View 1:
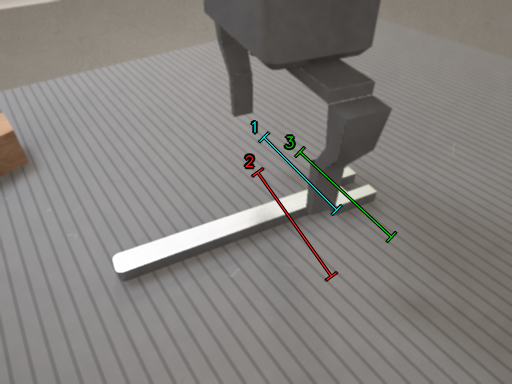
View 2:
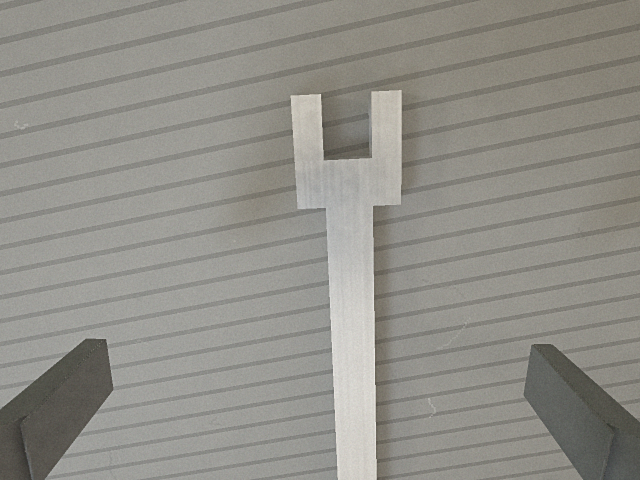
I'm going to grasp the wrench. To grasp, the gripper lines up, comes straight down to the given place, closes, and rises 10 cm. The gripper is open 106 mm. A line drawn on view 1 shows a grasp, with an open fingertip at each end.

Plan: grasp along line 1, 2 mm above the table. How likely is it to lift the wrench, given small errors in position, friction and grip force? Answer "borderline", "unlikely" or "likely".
unlikely
